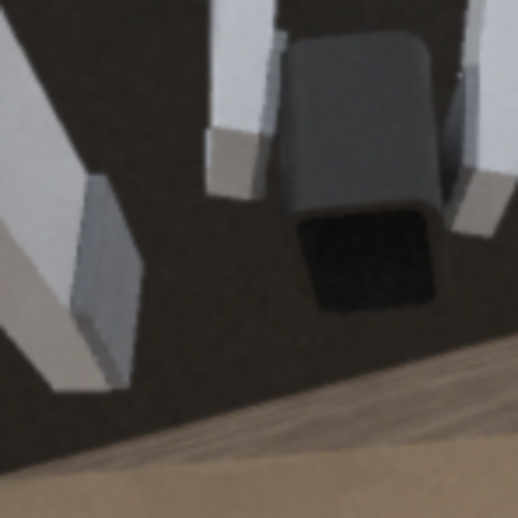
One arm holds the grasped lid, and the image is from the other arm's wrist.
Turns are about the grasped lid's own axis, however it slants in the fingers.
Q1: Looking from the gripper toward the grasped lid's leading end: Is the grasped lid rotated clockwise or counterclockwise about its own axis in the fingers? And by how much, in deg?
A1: 16.0 deg clockwise
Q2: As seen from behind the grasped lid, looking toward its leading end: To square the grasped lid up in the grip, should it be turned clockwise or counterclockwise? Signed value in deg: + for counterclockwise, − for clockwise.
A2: +16.0
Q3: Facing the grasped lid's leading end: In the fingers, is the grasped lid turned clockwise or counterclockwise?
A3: Counterclockwise
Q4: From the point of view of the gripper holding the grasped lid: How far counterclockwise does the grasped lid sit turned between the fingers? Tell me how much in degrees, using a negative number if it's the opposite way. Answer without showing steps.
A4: -16.0
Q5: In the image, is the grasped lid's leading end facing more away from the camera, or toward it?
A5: Toward
